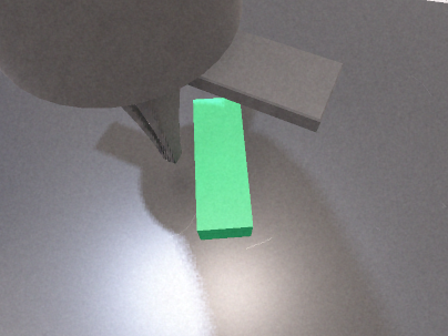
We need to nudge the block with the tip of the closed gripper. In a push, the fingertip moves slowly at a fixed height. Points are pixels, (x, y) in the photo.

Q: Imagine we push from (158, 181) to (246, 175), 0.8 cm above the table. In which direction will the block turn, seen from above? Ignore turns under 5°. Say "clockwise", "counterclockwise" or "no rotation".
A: counterclockwise

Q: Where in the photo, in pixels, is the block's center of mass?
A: (221, 165)

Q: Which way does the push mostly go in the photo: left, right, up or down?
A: right
